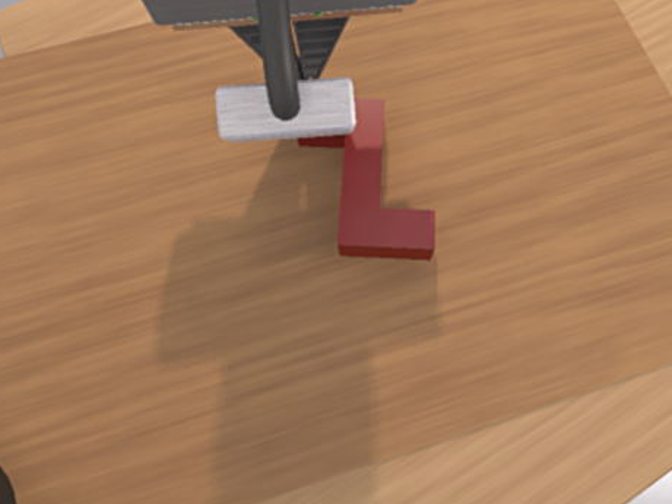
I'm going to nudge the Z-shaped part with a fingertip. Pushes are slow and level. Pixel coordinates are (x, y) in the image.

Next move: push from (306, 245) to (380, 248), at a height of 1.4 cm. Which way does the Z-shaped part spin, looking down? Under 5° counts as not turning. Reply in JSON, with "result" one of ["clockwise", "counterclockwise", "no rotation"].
{"result": "counterclockwise"}

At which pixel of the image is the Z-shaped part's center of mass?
(362, 176)

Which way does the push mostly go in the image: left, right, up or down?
right
